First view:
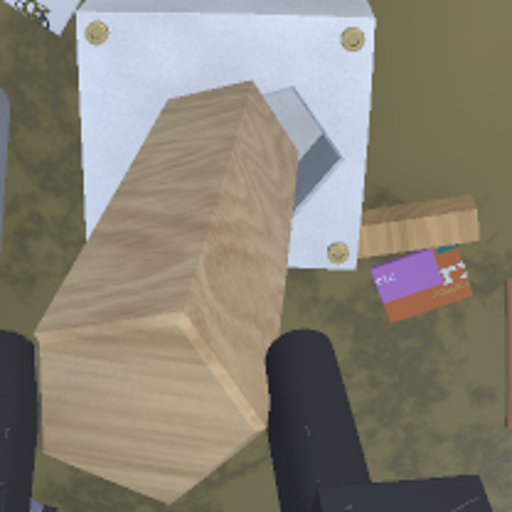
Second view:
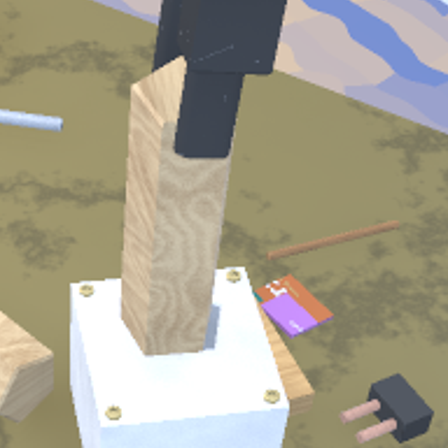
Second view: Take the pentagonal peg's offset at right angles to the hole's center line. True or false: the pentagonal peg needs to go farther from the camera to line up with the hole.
True

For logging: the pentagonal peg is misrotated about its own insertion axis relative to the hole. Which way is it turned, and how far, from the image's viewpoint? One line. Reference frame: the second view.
clockwise 2 degrees

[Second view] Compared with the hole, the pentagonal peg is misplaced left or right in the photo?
Left

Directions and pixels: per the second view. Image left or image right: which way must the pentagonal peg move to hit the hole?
Image right

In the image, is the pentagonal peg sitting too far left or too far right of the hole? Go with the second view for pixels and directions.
Left

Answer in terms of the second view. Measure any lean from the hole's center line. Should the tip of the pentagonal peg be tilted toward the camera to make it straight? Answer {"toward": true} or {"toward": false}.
{"toward": true}

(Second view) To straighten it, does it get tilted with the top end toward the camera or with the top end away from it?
Top away
